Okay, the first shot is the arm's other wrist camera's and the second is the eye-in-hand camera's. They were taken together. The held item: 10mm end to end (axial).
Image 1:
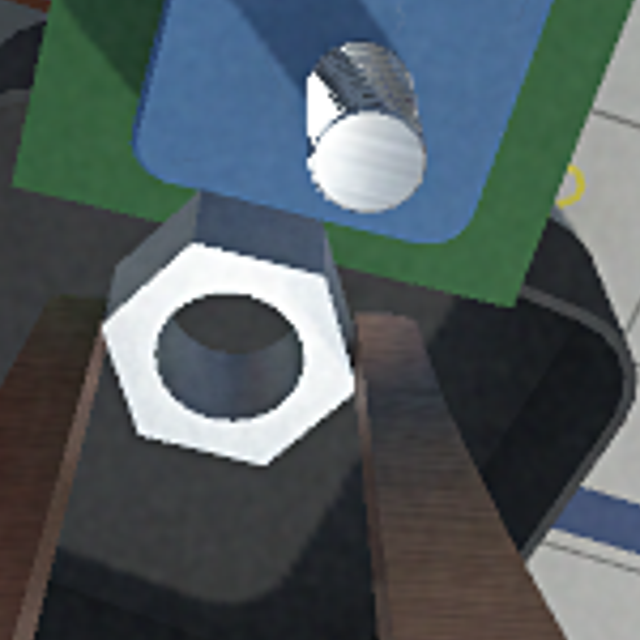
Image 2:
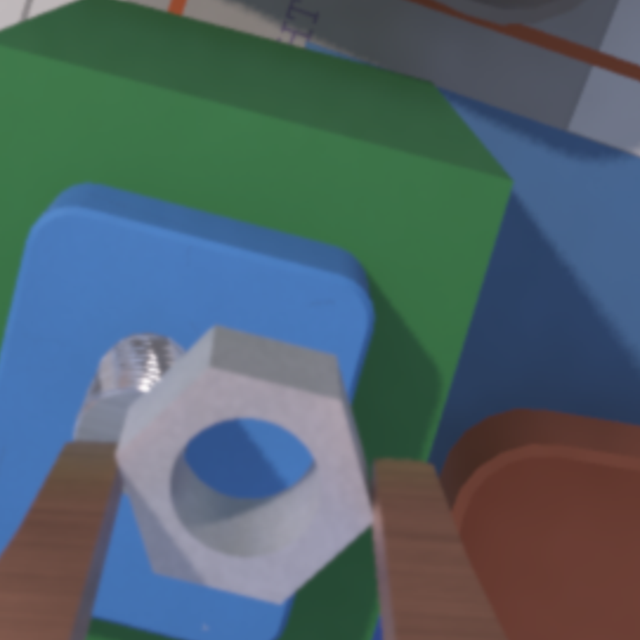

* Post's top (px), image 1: [368, 163]
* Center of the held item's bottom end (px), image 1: [235, 294]
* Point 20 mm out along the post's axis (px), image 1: [382, 272]
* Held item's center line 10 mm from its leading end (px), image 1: [229, 356]
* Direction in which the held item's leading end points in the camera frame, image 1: [0.05, -0.33, 0.94]
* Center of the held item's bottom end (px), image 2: [248, 435]
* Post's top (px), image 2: [128, 443]
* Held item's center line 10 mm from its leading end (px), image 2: [245, 487]
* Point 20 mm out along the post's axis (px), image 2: [99, 535]
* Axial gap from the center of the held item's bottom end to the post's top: 13 mm
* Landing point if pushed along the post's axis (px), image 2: [253, 382]
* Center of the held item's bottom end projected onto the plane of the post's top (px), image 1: [240, 220]

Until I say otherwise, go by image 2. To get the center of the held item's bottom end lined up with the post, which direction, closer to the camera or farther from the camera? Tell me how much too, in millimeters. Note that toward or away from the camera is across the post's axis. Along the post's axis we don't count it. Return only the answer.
Farther, 9 mm

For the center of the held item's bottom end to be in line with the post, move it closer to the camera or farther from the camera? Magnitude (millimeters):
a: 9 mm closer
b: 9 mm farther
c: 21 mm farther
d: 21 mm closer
b

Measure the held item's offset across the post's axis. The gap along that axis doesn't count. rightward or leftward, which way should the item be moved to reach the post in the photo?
leftward

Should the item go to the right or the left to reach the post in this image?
The left

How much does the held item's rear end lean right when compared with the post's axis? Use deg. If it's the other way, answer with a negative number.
1

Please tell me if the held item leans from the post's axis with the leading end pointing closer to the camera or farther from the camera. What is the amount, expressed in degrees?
Closer, 2 deg

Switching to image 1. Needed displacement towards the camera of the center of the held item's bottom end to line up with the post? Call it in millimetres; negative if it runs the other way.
6

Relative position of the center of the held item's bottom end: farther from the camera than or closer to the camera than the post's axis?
Farther
